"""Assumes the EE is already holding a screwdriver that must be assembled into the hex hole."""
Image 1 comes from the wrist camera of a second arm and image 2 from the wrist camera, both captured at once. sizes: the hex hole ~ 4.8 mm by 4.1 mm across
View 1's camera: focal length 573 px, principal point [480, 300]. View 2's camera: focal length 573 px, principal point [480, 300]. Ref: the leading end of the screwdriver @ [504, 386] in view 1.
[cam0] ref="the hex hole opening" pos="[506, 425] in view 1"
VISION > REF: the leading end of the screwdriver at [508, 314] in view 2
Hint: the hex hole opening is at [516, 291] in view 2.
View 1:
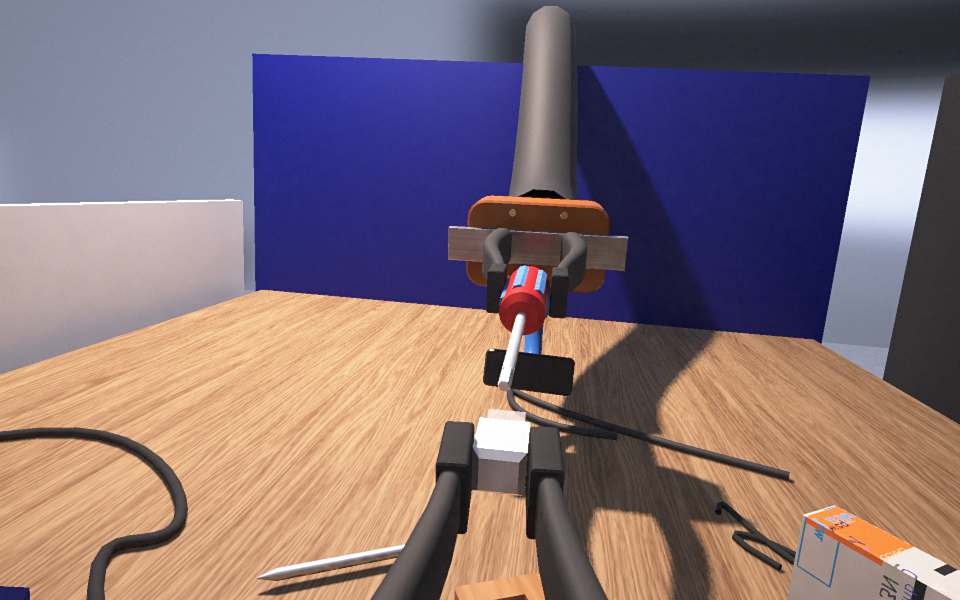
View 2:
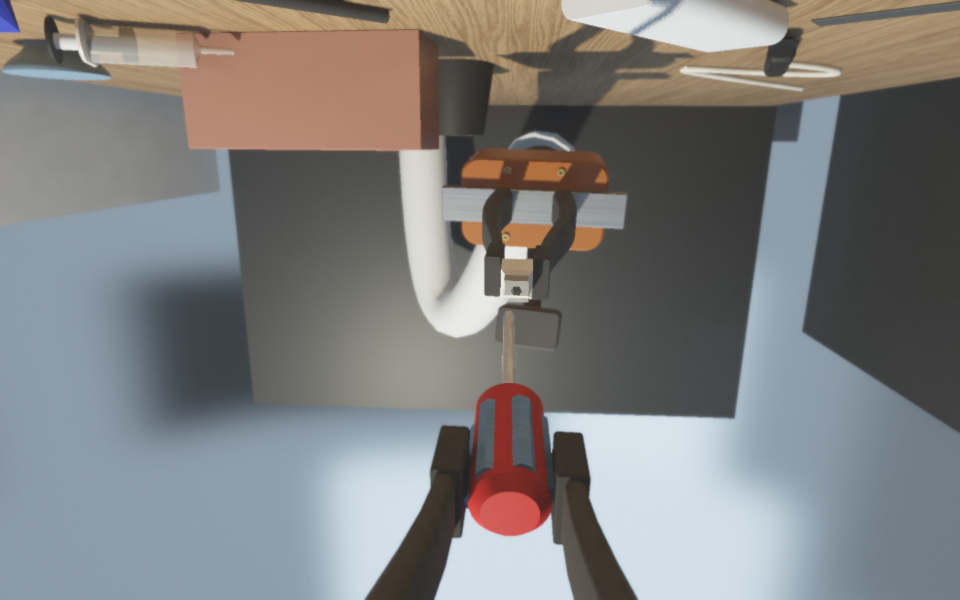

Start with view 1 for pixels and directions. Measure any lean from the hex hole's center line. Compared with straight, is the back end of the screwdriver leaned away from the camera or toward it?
Toward the camera
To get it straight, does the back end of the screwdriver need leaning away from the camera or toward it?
Away from the camera
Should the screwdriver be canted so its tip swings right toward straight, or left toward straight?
Right
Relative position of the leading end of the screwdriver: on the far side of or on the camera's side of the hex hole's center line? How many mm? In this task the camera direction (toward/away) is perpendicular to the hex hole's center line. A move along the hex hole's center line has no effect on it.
1.2 mm to the camera's side
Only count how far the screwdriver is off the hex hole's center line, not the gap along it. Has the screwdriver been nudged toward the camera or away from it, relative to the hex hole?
Toward it
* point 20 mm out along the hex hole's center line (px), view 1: [511, 391]
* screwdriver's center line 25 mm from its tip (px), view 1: [512, 352]
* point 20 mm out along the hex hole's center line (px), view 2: [515, 311]
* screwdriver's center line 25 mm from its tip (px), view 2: [508, 346]
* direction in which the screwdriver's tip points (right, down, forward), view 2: [0.04, -0.43, 0.90]
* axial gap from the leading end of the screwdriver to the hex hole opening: 20.4 mm
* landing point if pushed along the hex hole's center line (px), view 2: [510, 294]
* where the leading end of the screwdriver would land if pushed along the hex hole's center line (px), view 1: [497, 419]
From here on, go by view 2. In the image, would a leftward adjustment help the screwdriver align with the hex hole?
No
